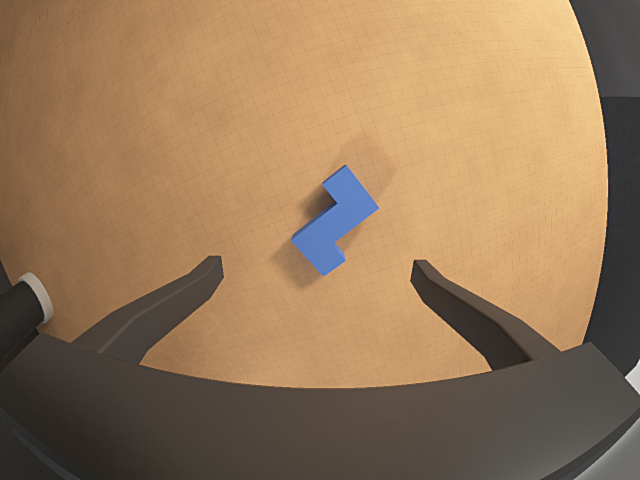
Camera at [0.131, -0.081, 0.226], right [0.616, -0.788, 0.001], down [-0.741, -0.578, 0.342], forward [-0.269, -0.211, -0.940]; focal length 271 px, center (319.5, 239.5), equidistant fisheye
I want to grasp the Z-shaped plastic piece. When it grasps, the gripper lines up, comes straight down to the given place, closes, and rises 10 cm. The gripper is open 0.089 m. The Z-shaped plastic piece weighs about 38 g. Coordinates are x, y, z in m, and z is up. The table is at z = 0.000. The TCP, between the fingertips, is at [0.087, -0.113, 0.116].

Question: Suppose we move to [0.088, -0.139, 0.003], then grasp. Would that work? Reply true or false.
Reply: true

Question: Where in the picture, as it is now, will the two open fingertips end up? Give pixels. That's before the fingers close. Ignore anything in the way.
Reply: [291, 226] and [392, 229]

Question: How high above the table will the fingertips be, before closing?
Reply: 0.003 m

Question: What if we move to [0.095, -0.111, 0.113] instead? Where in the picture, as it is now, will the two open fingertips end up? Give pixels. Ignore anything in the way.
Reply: [228, 248] and [418, 252]

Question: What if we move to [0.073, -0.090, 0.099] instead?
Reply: [187, 247] and [353, 251]

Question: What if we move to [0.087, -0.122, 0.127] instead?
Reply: [230, 289] and [430, 291]

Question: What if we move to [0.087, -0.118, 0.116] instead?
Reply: [231, 273] and [418, 276]

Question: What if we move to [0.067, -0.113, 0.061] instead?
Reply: [234, 251] and [365, 254]

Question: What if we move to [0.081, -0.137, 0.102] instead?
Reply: [262, 289] and [424, 290]

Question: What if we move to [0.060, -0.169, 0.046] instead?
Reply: [295, 293] and [407, 293]

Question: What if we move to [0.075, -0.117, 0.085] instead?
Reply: [235, 261] and [386, 264]
